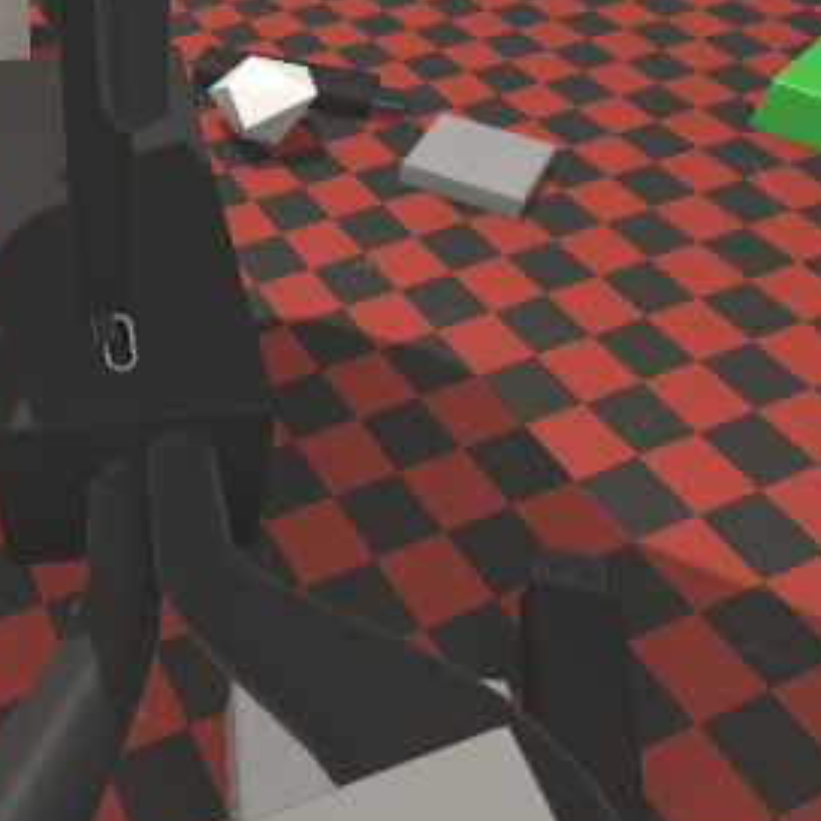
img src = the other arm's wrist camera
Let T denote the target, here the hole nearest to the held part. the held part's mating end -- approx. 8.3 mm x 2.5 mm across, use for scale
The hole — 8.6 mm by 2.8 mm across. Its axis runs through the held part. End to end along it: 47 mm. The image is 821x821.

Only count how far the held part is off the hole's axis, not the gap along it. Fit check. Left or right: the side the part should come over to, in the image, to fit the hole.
Right
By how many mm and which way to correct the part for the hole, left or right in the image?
2 mm right
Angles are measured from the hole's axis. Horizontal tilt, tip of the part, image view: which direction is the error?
Left
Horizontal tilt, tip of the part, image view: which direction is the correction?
Right
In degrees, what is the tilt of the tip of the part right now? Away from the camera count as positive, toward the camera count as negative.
+3°
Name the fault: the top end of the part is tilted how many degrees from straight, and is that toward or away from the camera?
3 degrees toward the camera
